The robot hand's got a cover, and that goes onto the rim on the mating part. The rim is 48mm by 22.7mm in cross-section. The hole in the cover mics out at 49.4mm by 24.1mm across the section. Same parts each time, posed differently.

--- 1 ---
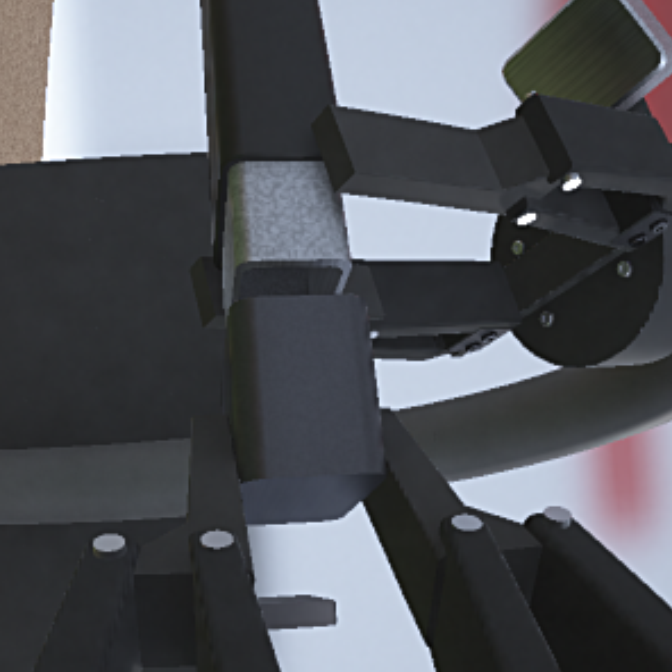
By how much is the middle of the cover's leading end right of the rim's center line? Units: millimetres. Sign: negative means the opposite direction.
0.0
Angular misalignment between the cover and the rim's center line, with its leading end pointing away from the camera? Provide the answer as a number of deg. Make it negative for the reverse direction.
0
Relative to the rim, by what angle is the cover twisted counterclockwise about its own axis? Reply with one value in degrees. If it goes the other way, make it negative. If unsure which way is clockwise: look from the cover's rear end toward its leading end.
0

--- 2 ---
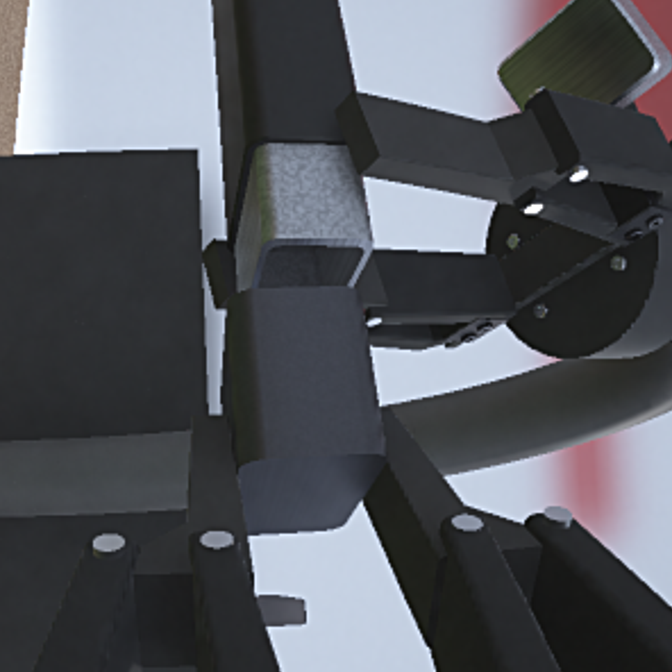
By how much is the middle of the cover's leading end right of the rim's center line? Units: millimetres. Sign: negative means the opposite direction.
-4.8
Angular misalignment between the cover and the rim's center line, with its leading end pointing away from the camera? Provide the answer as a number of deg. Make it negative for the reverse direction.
6
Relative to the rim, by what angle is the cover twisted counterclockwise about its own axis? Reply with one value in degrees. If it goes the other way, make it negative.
3

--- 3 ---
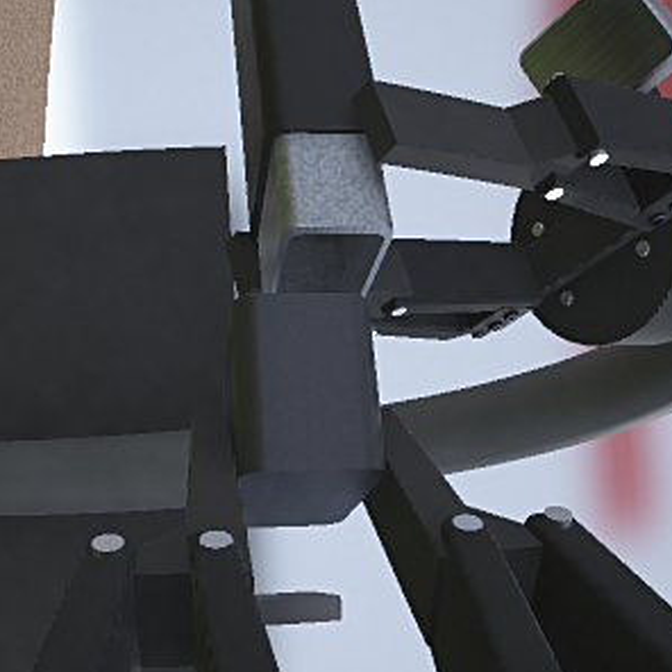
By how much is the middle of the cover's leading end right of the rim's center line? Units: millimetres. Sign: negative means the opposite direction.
-9.1
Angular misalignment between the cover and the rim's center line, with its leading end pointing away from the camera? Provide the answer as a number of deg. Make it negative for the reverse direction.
2
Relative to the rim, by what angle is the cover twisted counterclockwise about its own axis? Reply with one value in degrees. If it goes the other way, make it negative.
0

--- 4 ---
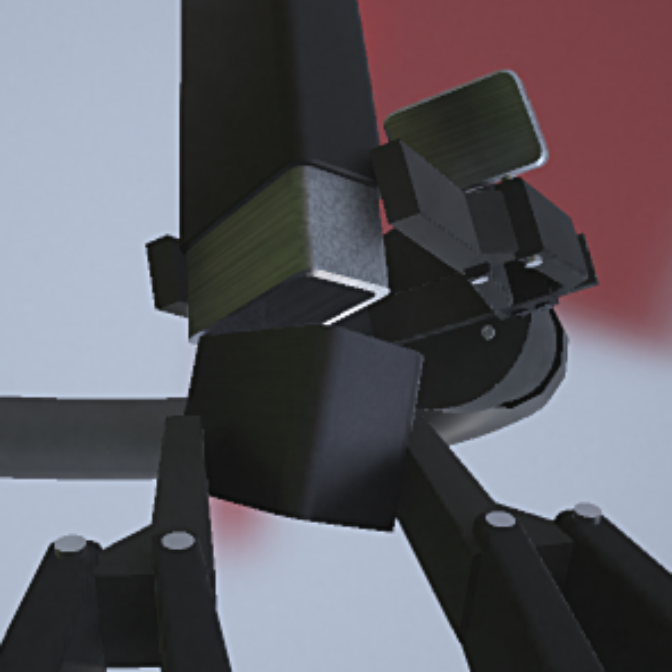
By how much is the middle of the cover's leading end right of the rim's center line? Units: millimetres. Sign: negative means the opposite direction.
4.0
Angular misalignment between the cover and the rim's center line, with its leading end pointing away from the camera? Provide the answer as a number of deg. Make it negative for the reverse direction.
-9
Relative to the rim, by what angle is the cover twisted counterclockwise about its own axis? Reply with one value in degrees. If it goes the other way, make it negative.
1

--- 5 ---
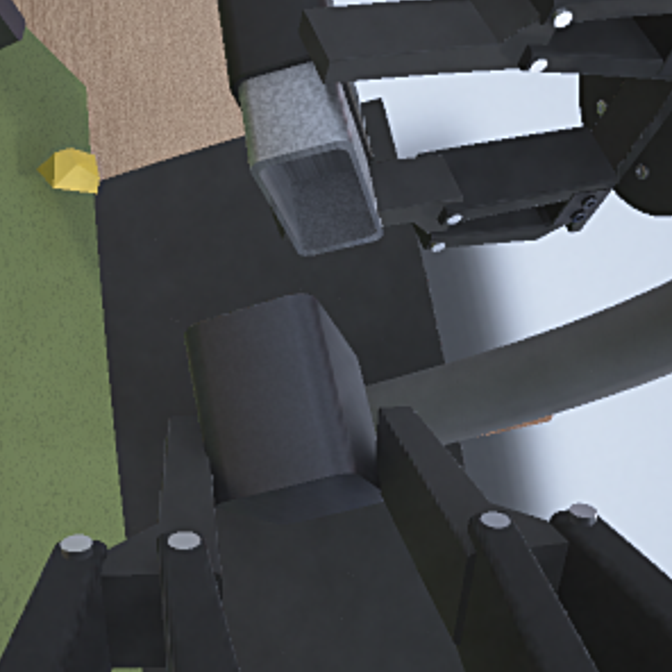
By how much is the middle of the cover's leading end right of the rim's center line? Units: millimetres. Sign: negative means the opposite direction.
-14.5
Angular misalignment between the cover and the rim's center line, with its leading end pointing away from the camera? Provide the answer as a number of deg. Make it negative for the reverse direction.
-1
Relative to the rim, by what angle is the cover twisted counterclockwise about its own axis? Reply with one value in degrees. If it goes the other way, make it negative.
1

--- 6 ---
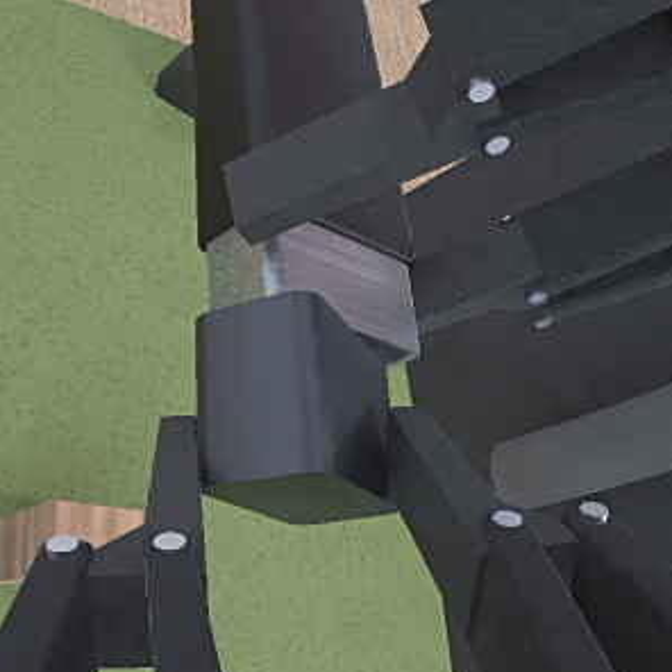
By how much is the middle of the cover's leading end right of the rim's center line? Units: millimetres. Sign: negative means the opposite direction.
-4.6
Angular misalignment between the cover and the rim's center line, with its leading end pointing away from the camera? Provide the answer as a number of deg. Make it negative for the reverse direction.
1
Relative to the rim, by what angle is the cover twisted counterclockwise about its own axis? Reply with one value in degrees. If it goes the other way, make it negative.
-24

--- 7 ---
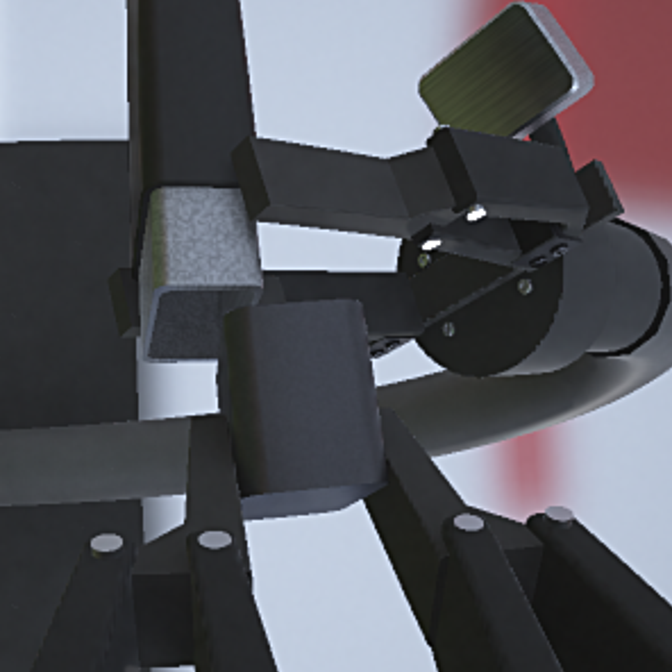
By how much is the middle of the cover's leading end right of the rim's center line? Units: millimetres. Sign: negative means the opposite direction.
18.1
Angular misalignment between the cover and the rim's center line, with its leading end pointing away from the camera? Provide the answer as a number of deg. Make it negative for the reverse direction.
-2
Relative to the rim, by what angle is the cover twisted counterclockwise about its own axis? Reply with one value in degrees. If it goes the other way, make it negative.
7
